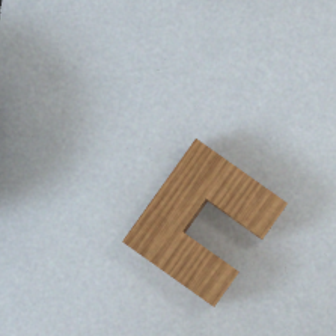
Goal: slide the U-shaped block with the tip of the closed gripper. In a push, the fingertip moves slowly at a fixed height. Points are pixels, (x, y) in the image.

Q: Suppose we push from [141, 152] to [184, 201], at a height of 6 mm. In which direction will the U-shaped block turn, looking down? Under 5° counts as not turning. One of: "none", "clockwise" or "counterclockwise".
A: none
